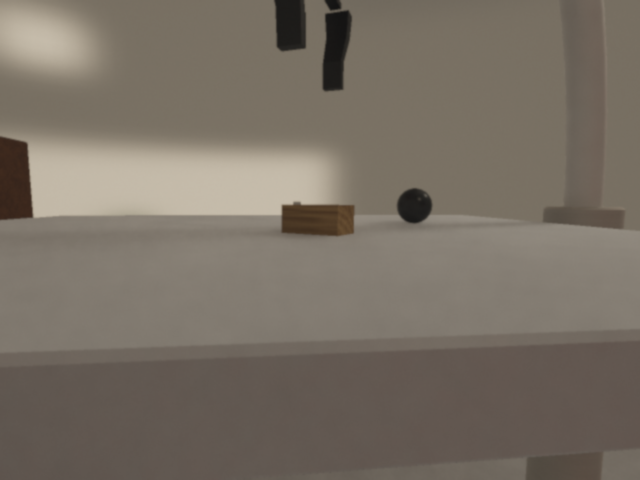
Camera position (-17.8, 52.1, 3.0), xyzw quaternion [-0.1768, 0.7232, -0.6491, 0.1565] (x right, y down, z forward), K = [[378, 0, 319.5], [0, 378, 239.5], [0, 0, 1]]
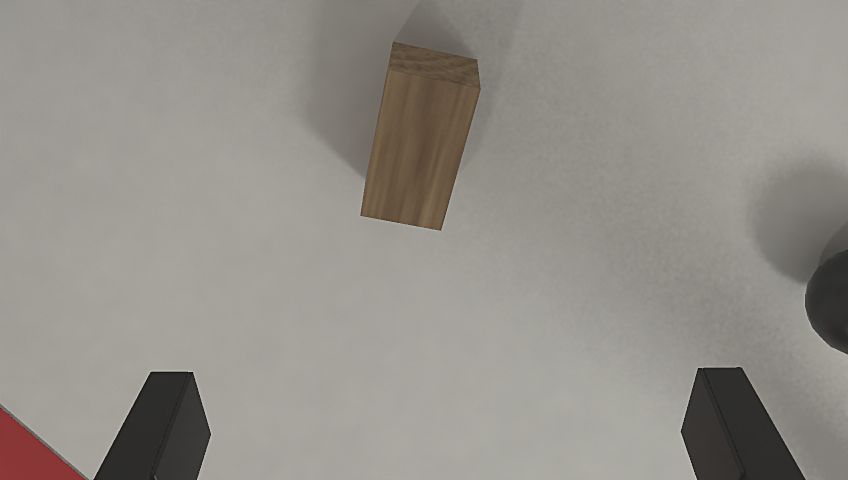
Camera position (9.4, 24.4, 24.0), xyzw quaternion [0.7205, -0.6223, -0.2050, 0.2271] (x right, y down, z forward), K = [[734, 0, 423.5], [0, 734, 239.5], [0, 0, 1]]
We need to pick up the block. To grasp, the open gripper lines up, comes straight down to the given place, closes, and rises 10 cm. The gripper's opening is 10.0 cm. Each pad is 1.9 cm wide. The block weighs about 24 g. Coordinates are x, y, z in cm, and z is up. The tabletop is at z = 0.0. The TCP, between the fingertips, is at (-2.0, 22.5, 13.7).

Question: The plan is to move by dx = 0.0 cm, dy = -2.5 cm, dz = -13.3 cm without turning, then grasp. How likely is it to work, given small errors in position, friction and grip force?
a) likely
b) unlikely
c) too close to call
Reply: c
